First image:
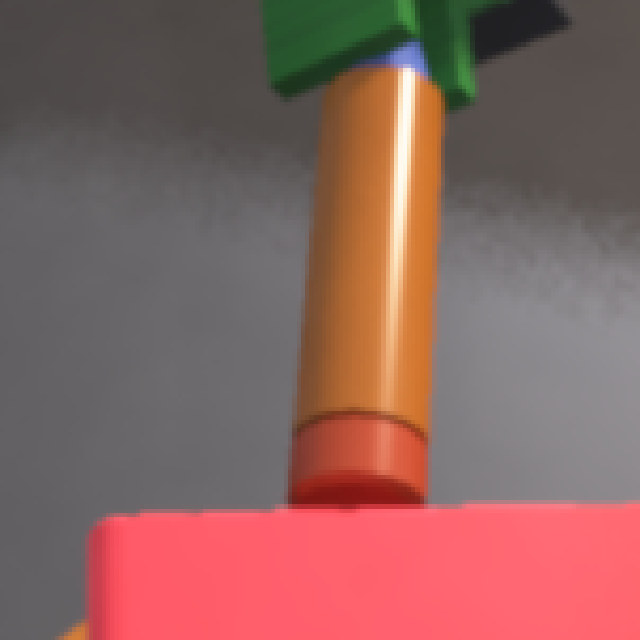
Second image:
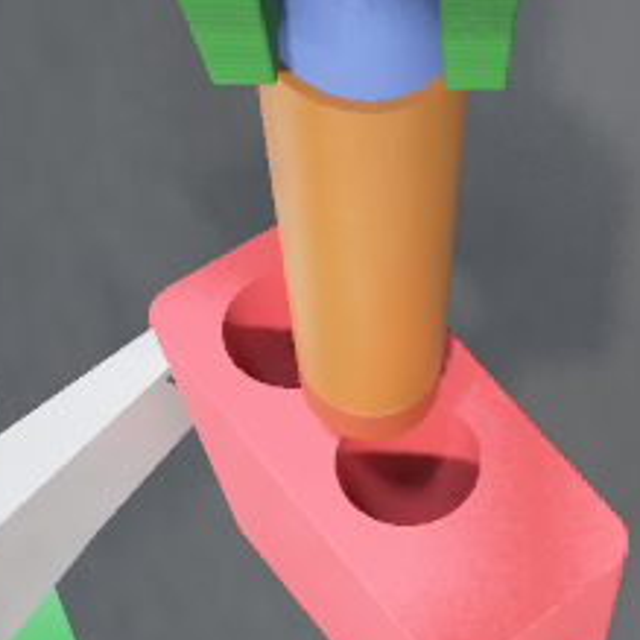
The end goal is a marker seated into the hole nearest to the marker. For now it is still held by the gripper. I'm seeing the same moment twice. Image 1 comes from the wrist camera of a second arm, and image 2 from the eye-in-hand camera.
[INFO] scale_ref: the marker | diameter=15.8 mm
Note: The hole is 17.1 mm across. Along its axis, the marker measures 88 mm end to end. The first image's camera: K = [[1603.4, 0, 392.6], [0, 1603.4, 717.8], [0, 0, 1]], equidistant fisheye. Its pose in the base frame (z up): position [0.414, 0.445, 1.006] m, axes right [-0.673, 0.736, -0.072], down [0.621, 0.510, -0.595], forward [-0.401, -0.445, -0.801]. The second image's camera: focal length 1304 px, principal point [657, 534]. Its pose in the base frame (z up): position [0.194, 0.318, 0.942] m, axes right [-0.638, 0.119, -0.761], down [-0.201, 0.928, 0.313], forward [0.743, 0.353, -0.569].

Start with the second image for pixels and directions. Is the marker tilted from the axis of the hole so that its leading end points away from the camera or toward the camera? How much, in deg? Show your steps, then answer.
If it were straight, the marker would be seen about 31° from end-on
It's seen about 25° from end-on
Its rear end leans 31 - 25 = 6° toward the camera, so its leading end points away from the camera
So: 6 deg away

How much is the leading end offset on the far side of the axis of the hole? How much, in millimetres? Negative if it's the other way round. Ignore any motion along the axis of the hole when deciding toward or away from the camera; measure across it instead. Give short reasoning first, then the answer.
The second image: leading end at [371, 380], hole at [408, 460]
The first image: leading end at [356, 512], hole at [431, 560]
Let g be the gap along the axis, d the offset away from the second image's camera, and s the offset to the right in the second image
s ≈ -2.9 mm
In the second image it looks 9.6 mm out along the axis: 0.45 g + 0.89 d + 0.02 s = 9.6
In the first image it looks 6.1 mm out along the axis: 0.91 g - 0.14 d - 0.39 s = 6.1
Solving: g = 6.6 mm, d = 7.5 mm
So: 7.5

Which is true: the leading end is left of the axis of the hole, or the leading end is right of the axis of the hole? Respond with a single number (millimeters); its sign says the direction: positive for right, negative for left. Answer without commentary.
-2.9
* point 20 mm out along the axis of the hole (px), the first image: [417, 404]
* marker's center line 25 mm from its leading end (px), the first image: [368, 328]
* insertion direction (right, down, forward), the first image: [0.07, 0.94, -0.33]
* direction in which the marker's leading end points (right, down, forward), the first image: [-0.05, 0.94, -0.34]
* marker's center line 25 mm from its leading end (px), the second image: [368, 271]
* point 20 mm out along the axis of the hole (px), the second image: [397, 373]
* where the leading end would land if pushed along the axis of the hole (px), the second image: [376, 408]
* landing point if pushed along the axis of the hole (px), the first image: [359, 566]

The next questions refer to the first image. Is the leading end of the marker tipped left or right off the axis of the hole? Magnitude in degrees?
7 deg left

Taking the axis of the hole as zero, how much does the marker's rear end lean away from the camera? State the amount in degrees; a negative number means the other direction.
1

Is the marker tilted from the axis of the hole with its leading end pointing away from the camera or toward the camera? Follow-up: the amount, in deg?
1 deg toward
